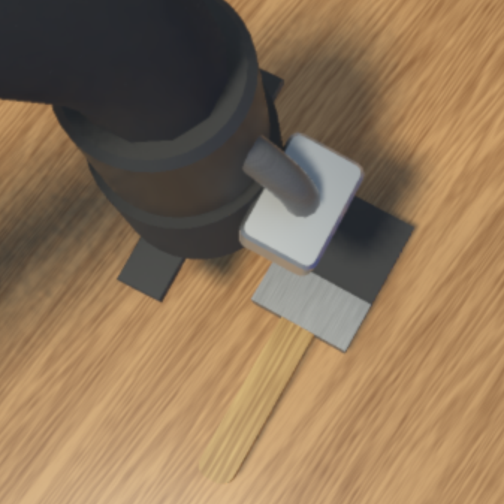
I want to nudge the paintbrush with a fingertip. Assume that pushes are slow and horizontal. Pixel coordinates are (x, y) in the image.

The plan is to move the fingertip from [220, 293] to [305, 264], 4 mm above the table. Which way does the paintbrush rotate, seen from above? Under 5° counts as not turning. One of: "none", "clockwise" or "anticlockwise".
clockwise
